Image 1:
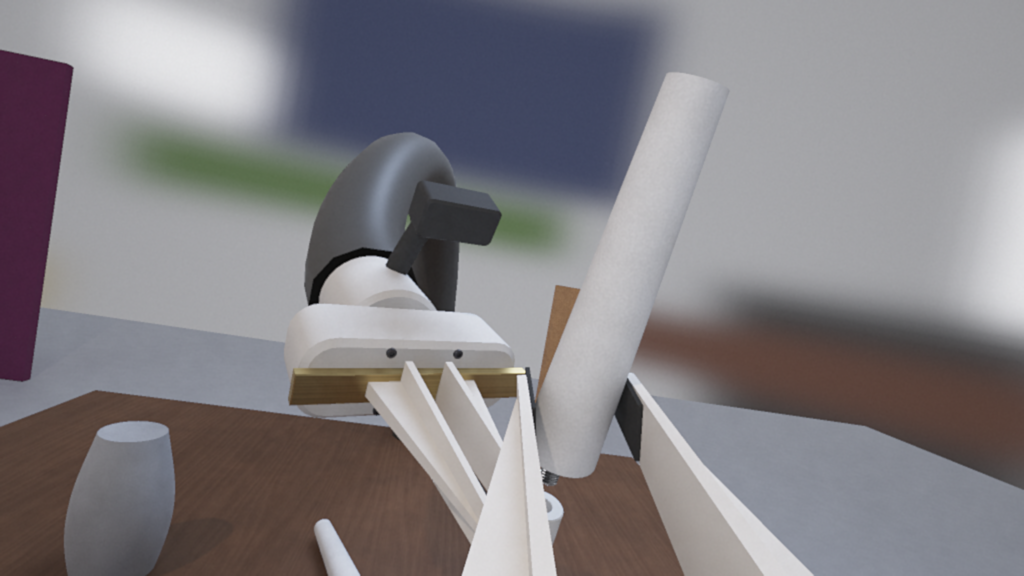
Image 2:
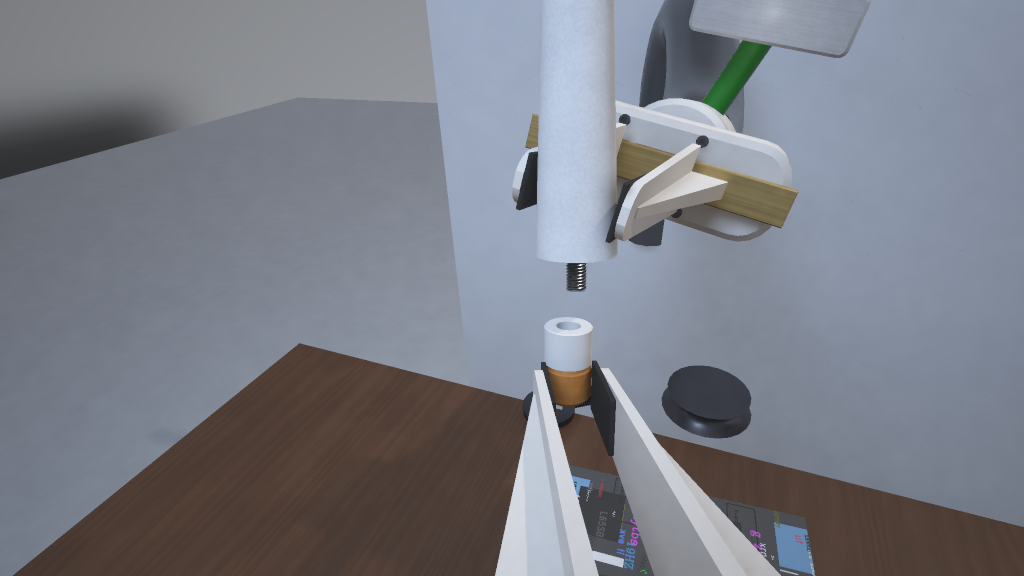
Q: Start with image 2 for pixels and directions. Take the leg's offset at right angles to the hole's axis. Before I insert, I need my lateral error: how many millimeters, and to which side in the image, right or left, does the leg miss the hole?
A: 2 mm, right
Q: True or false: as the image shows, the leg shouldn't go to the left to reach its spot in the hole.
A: False
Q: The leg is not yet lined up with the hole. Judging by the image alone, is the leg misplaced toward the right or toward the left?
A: Toward the right
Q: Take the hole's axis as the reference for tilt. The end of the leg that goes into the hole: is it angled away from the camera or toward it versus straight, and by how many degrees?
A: Toward the camera, 3°
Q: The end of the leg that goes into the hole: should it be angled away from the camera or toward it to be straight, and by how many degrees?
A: Away from the camera, 3°
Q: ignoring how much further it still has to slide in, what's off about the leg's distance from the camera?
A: it's too far
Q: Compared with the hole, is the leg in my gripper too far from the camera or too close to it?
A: It's too far from the camera.
